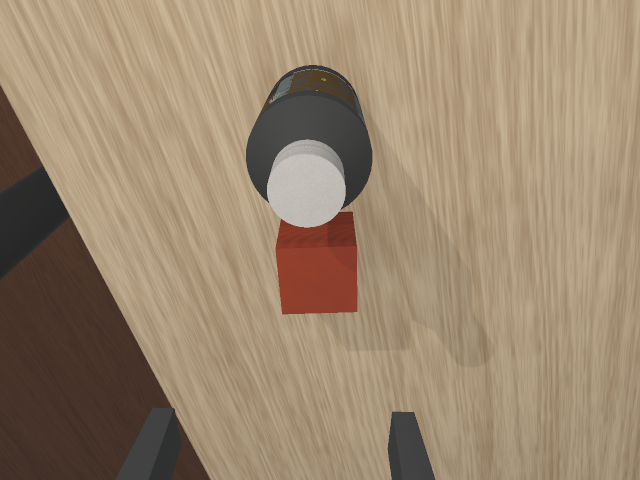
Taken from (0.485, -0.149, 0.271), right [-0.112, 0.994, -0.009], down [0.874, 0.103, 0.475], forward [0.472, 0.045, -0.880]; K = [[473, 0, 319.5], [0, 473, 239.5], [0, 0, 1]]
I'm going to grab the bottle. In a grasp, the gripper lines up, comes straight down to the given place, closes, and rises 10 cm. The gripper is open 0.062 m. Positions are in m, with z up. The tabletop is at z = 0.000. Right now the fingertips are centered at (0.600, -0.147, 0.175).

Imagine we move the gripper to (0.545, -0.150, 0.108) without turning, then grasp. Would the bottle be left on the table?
No
